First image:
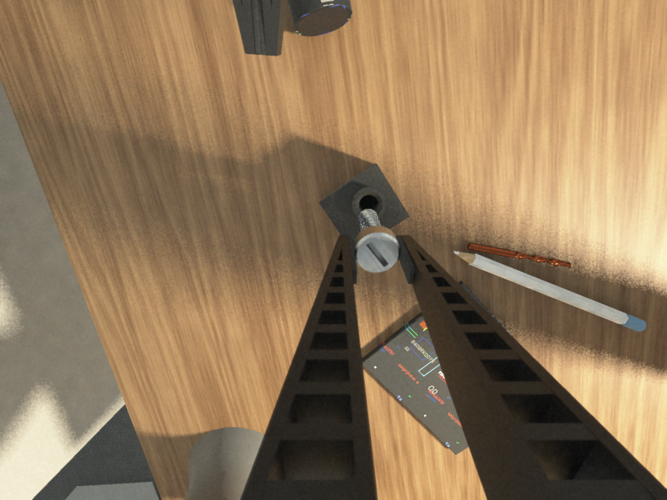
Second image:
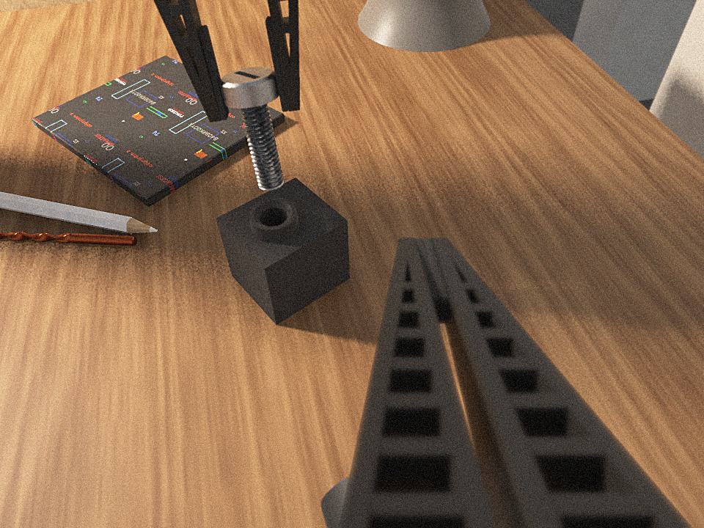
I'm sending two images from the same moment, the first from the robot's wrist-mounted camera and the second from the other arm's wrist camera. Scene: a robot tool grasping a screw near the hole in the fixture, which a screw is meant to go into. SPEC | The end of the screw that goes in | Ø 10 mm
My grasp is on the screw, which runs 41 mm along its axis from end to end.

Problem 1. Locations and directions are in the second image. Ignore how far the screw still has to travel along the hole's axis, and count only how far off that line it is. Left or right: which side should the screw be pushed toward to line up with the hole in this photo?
left
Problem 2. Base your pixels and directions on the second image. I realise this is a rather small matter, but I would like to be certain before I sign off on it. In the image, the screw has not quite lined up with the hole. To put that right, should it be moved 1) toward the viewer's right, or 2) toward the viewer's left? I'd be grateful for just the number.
2
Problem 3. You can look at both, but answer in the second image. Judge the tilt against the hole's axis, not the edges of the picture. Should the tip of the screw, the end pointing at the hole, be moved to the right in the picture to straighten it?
No
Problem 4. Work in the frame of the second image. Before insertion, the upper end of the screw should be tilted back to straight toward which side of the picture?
Right
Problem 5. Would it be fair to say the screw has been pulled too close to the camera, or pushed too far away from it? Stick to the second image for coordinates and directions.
pushed
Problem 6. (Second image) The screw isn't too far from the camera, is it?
Yes, it is.
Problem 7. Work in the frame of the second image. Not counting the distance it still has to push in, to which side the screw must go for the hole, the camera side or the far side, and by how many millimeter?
To the camera side, 5.1 mm.
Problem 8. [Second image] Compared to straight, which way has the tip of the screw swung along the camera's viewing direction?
Toward the camera
